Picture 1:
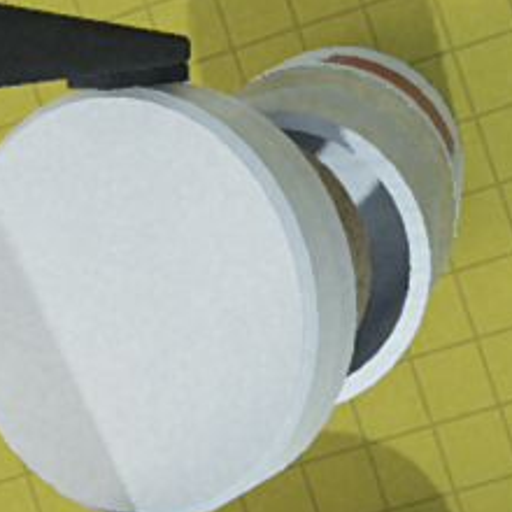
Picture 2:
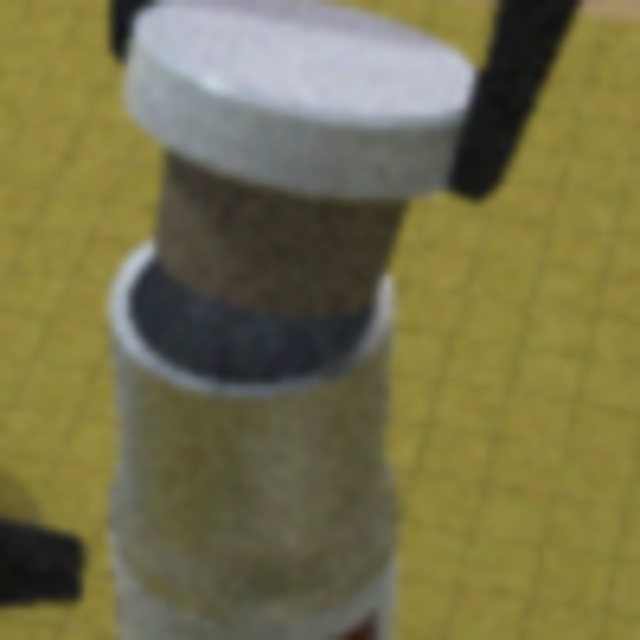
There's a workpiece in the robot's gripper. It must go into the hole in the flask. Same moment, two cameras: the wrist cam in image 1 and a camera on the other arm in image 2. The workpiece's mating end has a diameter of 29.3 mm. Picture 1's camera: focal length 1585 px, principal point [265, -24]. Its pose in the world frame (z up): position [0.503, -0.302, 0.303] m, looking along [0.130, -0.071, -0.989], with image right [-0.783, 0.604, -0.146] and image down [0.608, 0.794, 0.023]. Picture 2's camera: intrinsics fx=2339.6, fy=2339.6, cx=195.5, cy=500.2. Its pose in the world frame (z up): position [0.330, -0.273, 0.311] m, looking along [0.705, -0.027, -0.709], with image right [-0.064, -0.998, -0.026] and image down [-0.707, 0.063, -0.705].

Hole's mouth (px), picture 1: [276, 262]
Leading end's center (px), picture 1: [255, 259]
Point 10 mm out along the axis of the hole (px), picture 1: [263, 281]
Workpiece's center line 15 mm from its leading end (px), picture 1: [183, 283]
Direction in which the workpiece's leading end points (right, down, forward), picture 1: [0.48, 0.00, 0.88]
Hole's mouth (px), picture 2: [251, 300]
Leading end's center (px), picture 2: [267, 265]
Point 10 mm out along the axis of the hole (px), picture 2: [250, 235]
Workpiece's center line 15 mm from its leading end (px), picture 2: [293, 147]
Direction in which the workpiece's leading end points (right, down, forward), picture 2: [-0.18, 0.86, 0.48]
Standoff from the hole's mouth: 5 mm
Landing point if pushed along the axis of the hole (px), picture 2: [267, 296]
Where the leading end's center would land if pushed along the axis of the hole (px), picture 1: [262, 250]
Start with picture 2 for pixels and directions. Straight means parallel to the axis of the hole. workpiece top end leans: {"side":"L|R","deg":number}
{"side":"R","deg":12}
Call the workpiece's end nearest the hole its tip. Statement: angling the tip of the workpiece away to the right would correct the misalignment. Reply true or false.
true
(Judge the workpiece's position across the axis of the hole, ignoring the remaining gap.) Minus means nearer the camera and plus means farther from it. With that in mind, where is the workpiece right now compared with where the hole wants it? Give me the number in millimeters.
+1 mm
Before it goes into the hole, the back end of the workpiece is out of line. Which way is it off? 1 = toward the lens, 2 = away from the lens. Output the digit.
2
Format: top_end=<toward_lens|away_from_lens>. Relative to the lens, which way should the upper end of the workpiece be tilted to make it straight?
top_end=toward_lens
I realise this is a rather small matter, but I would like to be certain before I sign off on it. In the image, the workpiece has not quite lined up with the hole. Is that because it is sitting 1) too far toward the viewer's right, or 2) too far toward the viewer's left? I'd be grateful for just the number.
1
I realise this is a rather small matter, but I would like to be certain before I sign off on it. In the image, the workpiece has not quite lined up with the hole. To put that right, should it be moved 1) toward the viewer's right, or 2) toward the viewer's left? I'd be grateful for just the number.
2
